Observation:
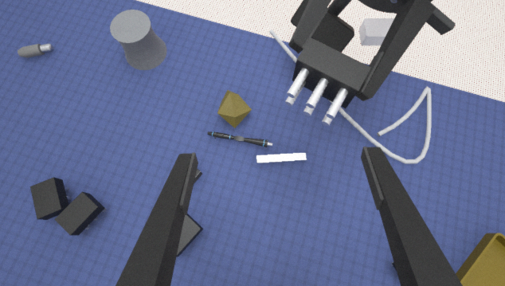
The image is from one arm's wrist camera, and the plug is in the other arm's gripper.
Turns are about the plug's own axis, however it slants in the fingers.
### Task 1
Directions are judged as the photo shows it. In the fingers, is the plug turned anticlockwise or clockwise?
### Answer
anticlockwise
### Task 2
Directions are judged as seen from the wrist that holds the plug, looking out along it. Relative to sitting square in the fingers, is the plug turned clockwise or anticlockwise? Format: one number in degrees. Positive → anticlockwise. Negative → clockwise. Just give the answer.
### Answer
-18
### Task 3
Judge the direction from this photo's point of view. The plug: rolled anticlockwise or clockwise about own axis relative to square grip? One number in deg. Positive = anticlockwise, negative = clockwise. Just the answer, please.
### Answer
18
